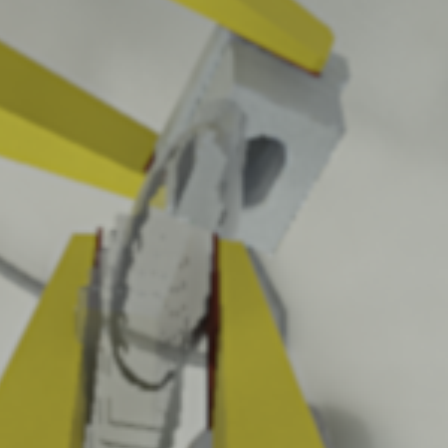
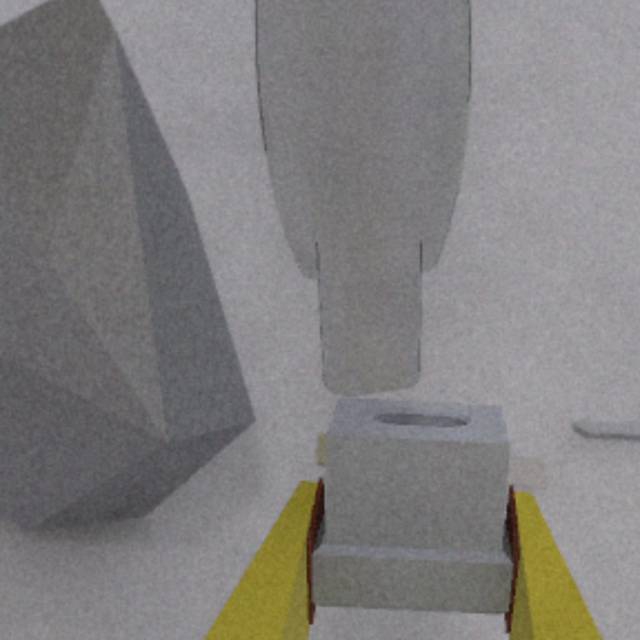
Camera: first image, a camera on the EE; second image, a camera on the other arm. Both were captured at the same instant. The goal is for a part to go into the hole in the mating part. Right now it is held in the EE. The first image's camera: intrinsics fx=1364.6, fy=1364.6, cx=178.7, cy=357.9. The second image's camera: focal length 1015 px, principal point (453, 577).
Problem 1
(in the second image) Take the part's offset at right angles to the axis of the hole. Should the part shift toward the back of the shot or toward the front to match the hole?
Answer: Toward the back

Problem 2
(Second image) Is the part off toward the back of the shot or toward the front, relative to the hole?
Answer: Toward the front

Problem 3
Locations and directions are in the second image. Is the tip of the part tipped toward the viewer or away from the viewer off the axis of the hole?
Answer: Away

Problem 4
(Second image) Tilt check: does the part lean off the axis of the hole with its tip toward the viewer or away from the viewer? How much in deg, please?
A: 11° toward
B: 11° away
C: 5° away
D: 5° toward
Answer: B

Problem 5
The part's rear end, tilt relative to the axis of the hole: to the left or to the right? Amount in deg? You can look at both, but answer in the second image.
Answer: 2° left

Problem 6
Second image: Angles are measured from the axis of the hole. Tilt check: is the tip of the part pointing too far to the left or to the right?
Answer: right

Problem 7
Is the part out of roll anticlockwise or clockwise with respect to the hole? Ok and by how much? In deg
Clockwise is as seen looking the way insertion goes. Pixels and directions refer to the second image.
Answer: 22° anticlockwise

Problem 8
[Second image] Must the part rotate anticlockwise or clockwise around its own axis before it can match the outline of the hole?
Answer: Clockwise

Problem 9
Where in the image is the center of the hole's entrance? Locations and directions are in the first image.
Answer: (253, 174)

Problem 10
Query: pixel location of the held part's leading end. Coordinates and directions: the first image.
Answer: (221, 139)

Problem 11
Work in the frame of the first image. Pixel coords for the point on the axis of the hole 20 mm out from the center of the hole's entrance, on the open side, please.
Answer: (258, 248)

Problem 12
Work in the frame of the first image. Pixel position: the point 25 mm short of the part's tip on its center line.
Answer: (192, 215)

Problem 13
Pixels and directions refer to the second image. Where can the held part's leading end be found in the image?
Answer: (372, 381)

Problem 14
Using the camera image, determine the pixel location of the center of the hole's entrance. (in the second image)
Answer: (419, 417)

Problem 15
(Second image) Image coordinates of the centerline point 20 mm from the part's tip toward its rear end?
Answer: (369, 214)

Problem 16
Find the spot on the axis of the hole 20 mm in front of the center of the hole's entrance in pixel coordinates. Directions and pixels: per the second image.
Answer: (427, 260)

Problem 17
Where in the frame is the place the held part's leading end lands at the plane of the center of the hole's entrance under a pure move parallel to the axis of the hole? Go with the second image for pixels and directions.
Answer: (370, 432)

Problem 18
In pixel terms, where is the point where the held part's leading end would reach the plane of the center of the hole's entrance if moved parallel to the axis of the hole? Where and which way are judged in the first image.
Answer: (221, 118)

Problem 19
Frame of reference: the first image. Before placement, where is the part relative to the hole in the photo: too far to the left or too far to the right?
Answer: It's too far to the left.

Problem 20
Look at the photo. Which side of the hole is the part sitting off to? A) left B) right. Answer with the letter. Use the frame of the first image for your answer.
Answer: A
